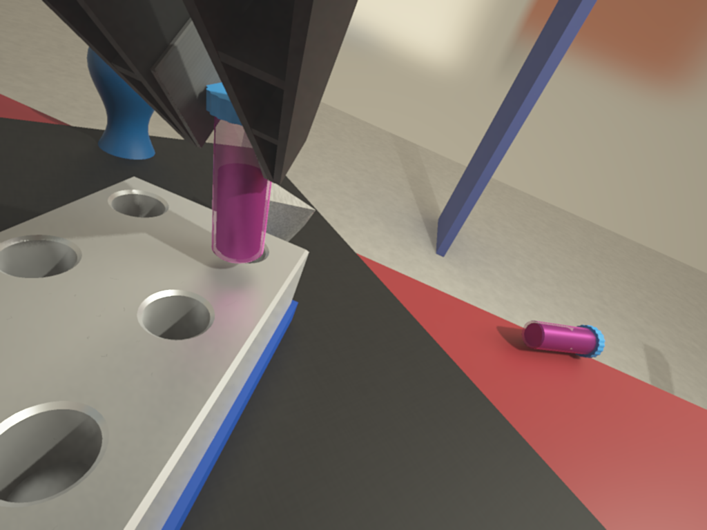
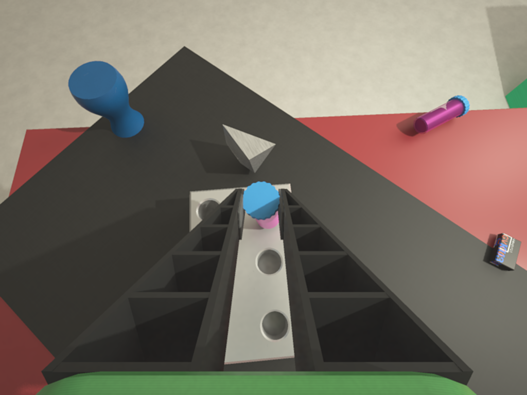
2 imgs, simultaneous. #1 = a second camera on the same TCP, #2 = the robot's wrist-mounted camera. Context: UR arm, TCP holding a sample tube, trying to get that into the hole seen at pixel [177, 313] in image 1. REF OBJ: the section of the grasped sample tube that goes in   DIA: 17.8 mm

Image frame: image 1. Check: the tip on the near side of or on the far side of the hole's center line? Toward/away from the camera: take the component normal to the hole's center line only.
Far side
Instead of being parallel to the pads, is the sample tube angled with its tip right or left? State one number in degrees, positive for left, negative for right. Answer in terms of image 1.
-6
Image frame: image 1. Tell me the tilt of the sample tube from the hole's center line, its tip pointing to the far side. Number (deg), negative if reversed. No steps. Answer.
+1
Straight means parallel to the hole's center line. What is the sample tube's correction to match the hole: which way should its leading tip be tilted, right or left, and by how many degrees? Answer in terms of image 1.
Left, 7 degrees
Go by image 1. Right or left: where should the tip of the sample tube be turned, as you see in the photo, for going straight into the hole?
left
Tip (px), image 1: (237, 249)
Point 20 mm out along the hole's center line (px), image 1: (185, 259)
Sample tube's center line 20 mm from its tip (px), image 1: (241, 200)
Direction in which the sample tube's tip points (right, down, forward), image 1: [-0.24, 0.79, 0.57]
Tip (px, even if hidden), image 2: (268, 217)
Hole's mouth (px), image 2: (269, 261)
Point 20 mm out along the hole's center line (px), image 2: (269, 258)
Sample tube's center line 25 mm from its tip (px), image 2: (265, 210)
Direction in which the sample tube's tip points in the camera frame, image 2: [0.10, 0.26, 0.96]
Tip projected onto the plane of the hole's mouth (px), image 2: (268, 219)
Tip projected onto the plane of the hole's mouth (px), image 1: (234, 263)
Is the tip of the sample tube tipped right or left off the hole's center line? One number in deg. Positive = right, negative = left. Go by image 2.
+6
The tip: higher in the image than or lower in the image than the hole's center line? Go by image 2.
Higher
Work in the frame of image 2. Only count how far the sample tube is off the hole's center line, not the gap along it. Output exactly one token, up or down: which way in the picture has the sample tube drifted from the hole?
up
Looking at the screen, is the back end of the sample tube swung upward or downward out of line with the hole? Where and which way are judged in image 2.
downward
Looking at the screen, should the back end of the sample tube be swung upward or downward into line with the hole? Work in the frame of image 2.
upward
